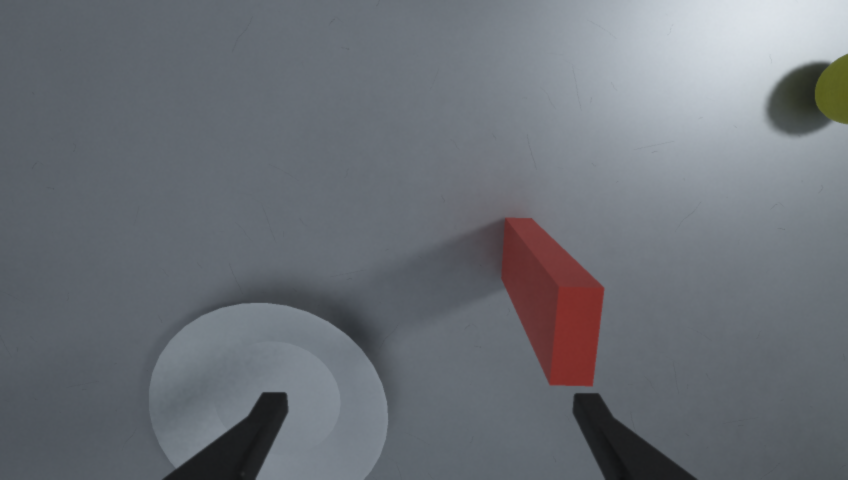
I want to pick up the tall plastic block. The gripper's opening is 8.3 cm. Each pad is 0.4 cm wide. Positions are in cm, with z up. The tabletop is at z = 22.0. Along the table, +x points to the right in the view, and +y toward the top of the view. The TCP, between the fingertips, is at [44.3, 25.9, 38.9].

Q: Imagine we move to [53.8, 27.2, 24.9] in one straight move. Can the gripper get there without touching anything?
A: No.

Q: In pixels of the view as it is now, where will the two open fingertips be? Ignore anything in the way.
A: [524, 241] and [671, 241]

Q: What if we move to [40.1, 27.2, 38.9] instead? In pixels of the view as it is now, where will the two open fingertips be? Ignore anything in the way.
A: [141, 360] and [430, 361]

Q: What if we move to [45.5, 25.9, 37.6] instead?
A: [338, 379] and [600, 380]

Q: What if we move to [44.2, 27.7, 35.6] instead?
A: [307, 301] and [545, 302]

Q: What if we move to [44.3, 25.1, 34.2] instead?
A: [324, 350] and [536, 351]
